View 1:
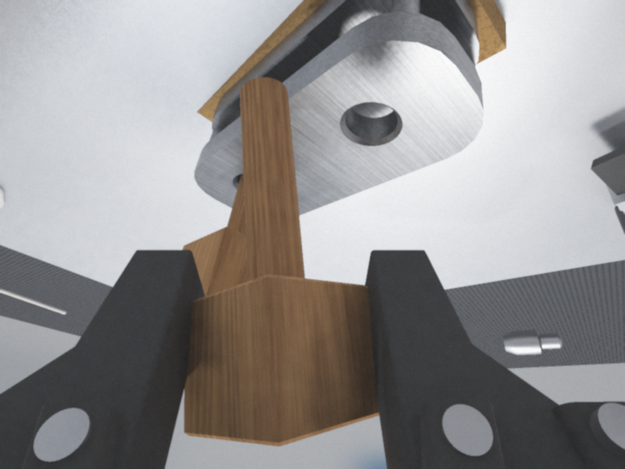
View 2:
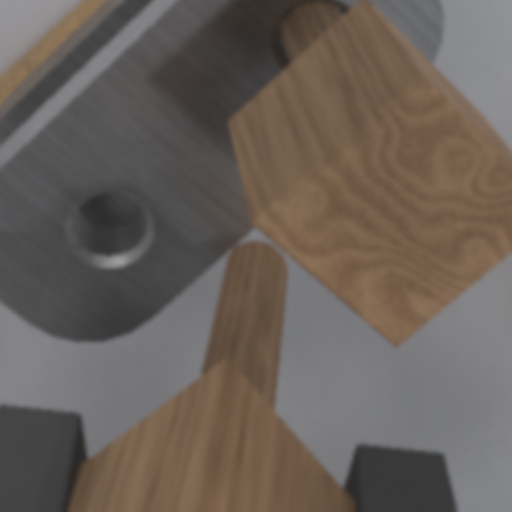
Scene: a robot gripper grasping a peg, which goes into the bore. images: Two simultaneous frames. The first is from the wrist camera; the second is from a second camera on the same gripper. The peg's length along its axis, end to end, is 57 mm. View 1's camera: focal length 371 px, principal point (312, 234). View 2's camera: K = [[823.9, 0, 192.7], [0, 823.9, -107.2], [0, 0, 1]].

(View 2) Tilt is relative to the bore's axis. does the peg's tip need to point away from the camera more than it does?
no
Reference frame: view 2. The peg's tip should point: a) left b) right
a
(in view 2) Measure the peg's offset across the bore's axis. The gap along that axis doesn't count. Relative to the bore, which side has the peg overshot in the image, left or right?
Right
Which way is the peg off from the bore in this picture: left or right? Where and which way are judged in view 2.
right
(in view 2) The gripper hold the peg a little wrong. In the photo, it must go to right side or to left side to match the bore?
Left side
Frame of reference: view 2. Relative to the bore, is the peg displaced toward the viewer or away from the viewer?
Away from the viewer
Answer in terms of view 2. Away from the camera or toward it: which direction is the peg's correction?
Toward the camera.
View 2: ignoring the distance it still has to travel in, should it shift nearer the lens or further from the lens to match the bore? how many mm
nearer the lens, 8.5 mm
